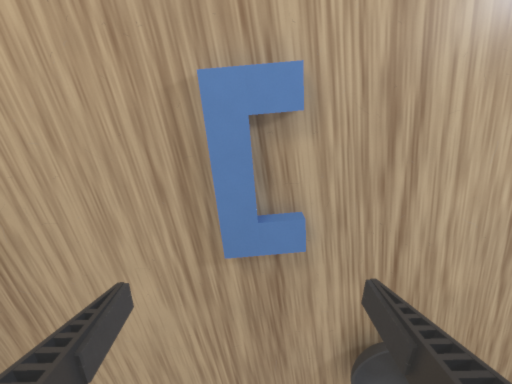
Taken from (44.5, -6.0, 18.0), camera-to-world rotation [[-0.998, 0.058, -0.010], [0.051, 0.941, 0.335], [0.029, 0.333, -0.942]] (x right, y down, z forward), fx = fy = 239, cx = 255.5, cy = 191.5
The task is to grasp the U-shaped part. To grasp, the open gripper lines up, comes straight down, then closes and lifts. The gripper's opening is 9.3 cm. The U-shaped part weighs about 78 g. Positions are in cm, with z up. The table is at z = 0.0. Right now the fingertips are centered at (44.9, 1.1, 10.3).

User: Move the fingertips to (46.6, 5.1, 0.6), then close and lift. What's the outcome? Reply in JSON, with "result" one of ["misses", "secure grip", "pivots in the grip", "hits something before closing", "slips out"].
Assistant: {"result": "hits something before closing"}

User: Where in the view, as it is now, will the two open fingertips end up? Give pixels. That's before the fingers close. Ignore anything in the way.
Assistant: (176, 249) and (287, 248)

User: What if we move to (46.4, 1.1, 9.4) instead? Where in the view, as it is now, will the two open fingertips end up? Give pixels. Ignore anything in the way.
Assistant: (106, 282) and (320, 279)

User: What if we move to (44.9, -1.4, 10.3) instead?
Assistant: (116, 240) and (369, 238)
